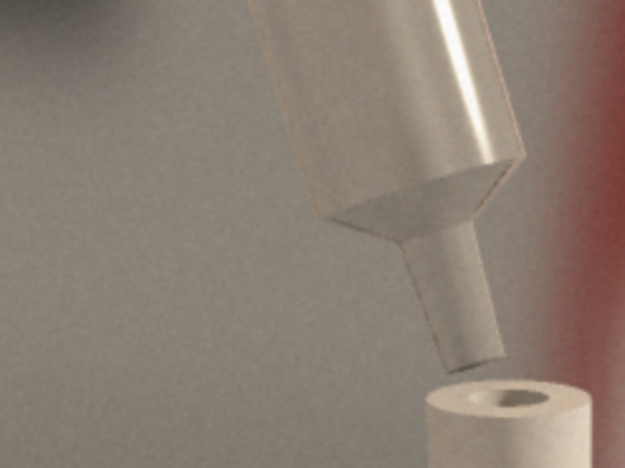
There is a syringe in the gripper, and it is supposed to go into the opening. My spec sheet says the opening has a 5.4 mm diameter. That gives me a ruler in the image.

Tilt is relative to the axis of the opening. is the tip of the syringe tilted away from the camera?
no

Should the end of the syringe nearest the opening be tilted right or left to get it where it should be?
left

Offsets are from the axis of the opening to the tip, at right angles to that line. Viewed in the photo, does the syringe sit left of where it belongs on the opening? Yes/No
Yes
